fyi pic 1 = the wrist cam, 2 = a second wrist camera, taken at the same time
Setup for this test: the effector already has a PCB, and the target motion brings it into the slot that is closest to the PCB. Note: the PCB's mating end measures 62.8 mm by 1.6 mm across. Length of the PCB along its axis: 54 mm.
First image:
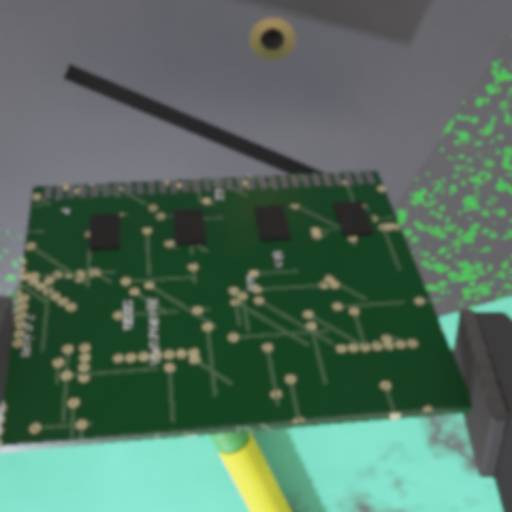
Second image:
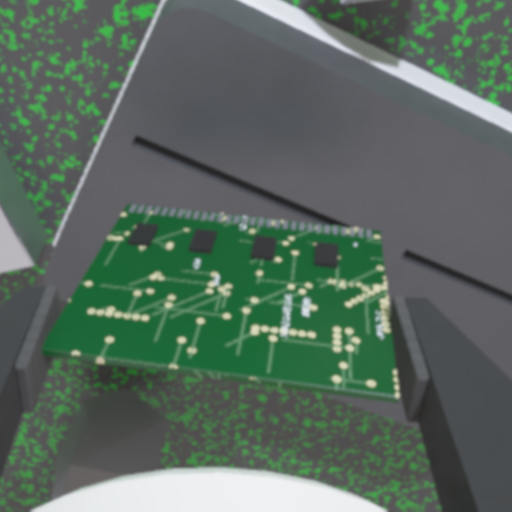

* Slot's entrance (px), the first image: x=220, y=136
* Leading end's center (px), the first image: x=209, y=181
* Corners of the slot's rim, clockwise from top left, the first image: x=69, y=63, x=367, y=190, x=358, y=203, x=62, y=78
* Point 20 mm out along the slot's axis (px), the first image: x=216, y=190
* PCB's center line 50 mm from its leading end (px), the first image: x=241, y=406
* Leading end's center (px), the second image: x=251, y=219
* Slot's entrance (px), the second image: x=245, y=187
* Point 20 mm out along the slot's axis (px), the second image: x=245, y=233
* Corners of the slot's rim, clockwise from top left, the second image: x=136, y=134, x=353, y=226, x=346, y=236, x=130, y=145
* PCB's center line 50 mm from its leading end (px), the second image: x=217, y=361
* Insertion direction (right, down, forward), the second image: [0.01, -0.47, 0.88]
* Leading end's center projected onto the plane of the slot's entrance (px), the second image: x=251, y=185
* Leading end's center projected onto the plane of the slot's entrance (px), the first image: x=212, y=140
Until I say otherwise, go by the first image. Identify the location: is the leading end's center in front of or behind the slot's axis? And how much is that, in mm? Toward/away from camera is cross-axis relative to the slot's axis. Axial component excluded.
Behind, 0.9 mm
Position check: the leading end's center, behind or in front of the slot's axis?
Behind
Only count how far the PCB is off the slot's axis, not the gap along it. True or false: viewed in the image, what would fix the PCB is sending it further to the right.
True
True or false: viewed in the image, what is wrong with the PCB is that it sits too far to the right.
False
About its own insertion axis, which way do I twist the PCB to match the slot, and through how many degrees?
Clockwise, through 24.2 degrees.
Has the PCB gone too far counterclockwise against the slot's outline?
Yes
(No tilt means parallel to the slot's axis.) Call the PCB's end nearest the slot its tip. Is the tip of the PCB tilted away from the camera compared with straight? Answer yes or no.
no
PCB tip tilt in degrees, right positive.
-7.4
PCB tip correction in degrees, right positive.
7.4
